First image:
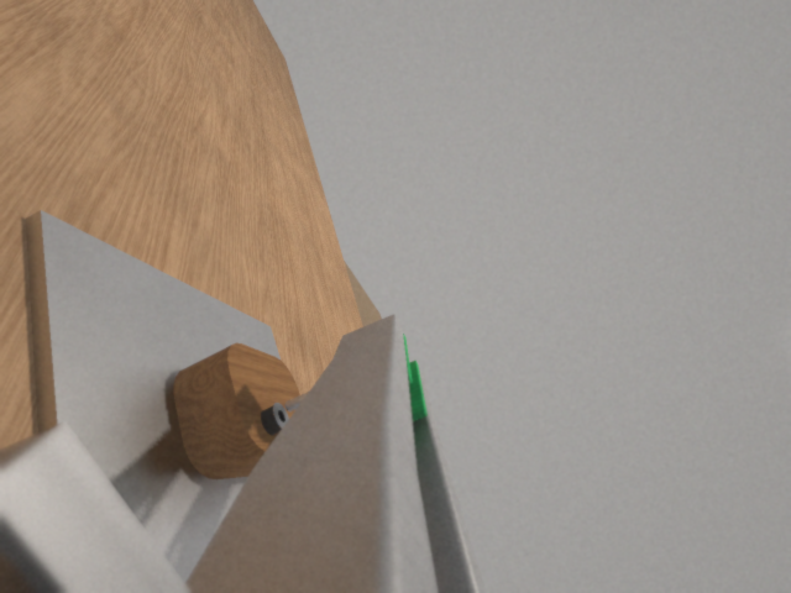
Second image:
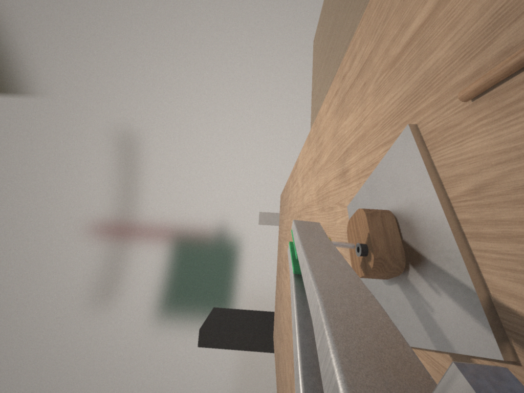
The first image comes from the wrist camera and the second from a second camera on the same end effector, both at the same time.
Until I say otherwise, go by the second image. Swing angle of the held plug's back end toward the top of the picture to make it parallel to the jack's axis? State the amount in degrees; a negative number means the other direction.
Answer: -2
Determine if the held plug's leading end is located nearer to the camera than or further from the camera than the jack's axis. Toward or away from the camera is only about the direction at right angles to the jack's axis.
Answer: Further
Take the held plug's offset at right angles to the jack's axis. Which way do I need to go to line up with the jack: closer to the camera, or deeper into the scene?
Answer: Closer to the camera.
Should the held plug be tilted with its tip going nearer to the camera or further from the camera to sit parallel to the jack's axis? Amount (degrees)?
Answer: 1 degree nearer
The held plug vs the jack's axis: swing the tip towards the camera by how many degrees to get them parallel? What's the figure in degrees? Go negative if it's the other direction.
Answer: +1
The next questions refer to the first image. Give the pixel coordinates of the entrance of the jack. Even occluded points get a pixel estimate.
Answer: (281, 416)
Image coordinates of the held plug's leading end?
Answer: (287, 407)
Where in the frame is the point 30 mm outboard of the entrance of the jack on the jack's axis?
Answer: (361, 377)
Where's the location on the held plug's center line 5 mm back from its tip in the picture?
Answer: (300, 401)
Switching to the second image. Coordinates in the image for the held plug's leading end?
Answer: (354, 246)
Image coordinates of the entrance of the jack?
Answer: (358, 249)
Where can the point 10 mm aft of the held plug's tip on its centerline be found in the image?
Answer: (340, 244)
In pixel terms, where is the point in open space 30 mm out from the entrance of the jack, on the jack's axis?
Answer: (315, 246)
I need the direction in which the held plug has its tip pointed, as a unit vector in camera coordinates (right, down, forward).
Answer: [0.99, 0.10, -0.01]
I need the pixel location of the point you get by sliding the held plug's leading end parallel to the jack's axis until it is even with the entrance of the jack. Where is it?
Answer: (355, 246)
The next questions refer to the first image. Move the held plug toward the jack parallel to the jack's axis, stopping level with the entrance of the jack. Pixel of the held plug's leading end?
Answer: (284, 408)
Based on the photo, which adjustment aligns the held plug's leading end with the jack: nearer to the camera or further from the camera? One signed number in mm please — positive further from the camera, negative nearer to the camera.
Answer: -4.1
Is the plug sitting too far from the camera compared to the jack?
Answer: Yes
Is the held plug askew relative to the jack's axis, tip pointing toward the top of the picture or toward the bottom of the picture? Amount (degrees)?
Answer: 2 degrees up
